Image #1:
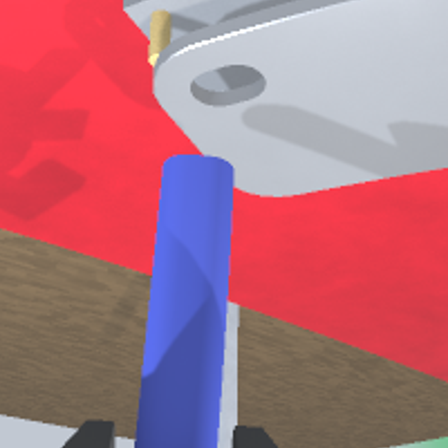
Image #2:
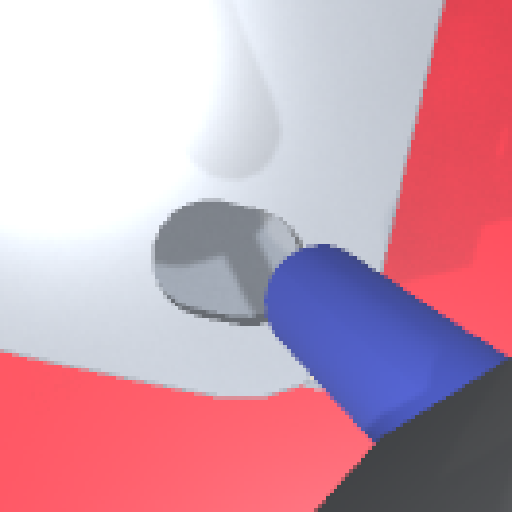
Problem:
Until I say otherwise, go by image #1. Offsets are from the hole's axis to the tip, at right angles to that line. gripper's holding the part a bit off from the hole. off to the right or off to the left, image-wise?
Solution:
to the left
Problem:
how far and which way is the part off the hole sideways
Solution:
6.9 mm left
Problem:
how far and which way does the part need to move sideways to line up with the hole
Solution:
6.9 mm right
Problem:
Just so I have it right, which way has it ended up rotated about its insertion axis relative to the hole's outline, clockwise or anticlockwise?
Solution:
Clockwise
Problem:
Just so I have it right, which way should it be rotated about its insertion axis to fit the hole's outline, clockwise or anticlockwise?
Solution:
Anticlockwise
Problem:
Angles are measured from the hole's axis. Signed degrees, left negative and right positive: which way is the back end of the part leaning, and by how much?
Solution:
-2.9°
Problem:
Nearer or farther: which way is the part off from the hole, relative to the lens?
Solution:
Farther
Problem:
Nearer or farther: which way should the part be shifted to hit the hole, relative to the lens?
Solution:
Nearer
